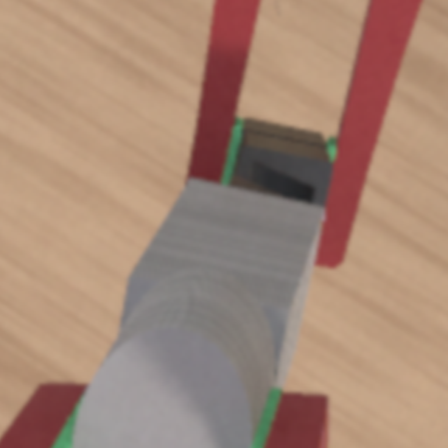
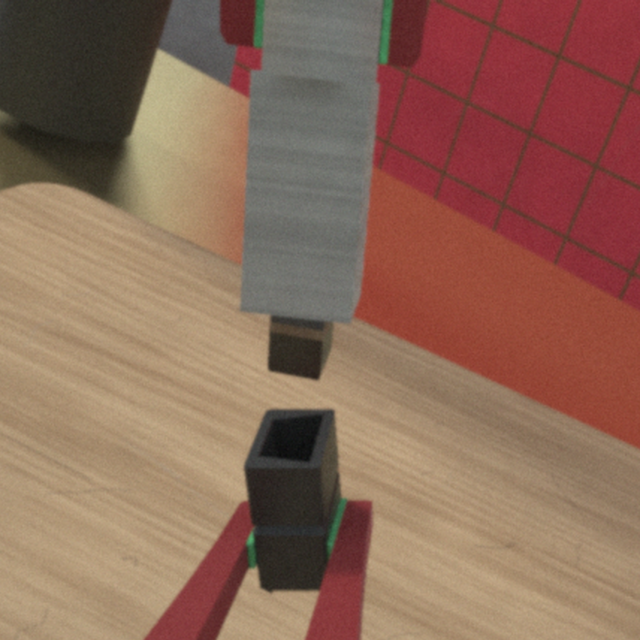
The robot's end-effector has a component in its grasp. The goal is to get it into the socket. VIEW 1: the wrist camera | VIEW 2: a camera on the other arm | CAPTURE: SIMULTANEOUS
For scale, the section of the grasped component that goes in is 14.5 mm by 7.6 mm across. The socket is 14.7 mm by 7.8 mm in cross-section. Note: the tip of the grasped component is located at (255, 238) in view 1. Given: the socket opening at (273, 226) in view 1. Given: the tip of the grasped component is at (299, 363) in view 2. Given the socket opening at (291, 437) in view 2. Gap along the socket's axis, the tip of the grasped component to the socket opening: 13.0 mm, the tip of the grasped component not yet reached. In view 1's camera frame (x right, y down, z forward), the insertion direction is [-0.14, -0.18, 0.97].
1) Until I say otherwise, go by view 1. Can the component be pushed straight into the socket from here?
No. Swing the component's tail end 9° to the right and 6° toward the top of the picture, pivoting on its leading end. Move the component 2.3 mm to the right and 1.5 mm toward the bottom of the picture. Then slide it straight in.
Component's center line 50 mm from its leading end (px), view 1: (171, 425)
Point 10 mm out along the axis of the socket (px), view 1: (275, 244)
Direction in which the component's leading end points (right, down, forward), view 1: [0.02, -0.28, 0.96]
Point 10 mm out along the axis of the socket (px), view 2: (285, 378)
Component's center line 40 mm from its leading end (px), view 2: (319, 75)
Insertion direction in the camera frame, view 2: [0.01, 0.89, 0.46]
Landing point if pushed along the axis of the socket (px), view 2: (307, 439)
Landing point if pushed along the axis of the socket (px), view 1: (254, 215)
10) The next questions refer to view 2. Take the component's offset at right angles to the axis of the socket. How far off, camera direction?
1.4 mm too close to the camera.
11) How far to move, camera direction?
1.4 mm away from the camera.
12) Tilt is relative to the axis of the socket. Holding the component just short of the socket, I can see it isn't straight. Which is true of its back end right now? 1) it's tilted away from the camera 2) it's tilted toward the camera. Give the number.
1
